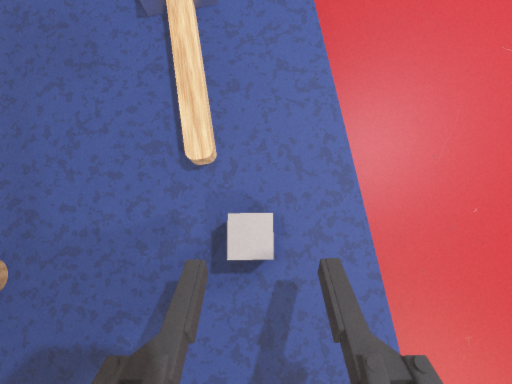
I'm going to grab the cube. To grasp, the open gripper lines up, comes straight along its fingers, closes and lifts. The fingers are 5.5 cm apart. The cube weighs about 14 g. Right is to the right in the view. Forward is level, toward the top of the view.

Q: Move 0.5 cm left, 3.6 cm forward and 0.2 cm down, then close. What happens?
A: The fingers miss it, and close on air.

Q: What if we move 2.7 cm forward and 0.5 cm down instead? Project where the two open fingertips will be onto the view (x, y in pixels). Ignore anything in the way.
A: [210, 212] and [314, 210]
